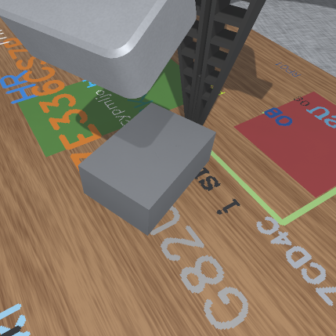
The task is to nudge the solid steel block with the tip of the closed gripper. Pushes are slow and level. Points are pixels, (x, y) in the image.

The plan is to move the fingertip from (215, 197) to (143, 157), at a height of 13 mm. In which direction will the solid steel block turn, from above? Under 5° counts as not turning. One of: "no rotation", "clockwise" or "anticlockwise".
no rotation

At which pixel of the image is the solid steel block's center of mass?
(149, 162)

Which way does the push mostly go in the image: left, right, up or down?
left
